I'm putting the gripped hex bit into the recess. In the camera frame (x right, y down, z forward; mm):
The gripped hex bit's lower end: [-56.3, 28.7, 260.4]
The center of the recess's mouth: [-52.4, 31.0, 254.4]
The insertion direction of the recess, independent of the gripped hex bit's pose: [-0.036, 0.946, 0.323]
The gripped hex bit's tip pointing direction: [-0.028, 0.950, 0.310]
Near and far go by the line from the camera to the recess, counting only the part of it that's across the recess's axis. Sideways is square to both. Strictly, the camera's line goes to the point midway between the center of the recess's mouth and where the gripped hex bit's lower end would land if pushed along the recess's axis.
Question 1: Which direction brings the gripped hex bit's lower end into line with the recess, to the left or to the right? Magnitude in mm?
right, 2.4 mm

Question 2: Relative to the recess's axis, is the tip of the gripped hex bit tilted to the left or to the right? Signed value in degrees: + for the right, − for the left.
0

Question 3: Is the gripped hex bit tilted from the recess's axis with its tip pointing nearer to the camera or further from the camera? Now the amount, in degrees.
nearer, 1°

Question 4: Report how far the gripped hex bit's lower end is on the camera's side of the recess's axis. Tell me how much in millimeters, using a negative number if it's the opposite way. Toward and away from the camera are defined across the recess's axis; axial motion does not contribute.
-7.1
